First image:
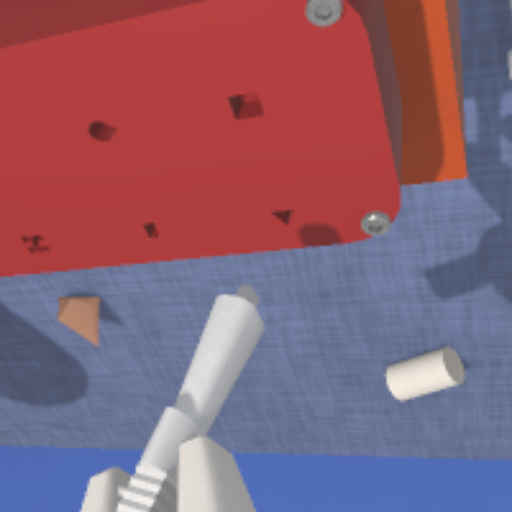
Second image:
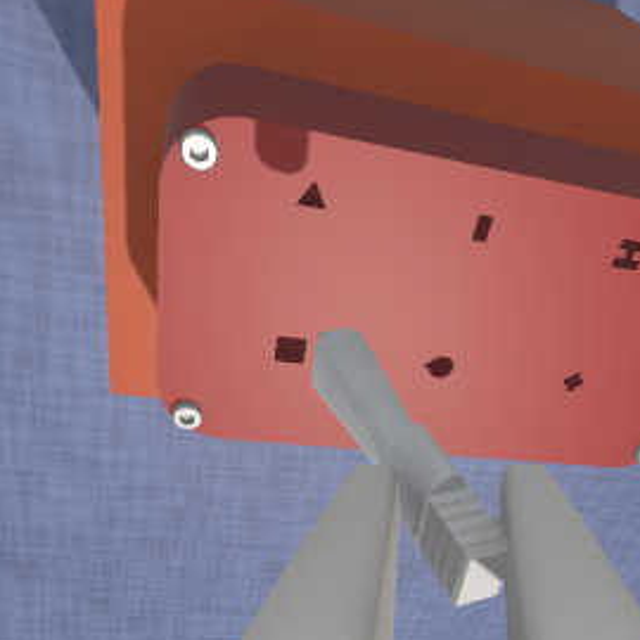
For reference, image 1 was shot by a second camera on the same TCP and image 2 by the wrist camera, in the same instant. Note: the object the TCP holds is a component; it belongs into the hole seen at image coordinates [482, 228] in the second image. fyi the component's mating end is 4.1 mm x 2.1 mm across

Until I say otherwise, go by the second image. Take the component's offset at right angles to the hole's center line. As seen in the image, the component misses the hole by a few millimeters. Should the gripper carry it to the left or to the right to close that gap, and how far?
To the right, 28.6 mm
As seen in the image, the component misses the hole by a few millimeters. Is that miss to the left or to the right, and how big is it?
To the left, 28.6 mm
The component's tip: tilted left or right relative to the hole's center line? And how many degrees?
left, 14 degrees
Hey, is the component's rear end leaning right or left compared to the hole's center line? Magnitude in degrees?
right, 14 degrees
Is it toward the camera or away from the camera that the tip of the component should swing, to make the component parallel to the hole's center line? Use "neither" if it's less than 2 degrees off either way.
away
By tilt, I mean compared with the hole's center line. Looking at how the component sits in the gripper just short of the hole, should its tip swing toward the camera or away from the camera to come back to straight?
Its tip should swing 7° away from the camera.
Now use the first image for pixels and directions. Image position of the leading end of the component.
(250, 292)
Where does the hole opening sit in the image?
(151, 230)
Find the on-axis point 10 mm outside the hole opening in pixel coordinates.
(142, 266)
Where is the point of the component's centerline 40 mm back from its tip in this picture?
(153, 500)
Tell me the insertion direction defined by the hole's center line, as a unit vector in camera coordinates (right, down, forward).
[0.21, -0.76, 0.61]
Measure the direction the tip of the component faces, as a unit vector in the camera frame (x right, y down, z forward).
[0.43, -0.77, 0.46]
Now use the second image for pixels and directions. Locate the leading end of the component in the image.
(326, 343)
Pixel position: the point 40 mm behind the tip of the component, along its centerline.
(456, 537)
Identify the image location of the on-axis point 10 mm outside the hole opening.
(497, 256)
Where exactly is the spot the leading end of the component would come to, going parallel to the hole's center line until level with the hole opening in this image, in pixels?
(309, 253)
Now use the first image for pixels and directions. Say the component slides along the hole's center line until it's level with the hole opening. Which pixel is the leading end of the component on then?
(268, 183)
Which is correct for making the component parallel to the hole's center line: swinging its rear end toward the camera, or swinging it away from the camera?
toward
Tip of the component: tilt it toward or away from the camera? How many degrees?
Away, 8°
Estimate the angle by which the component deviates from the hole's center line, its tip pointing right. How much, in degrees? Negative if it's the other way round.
13
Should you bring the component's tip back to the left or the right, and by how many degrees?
The left, 13°
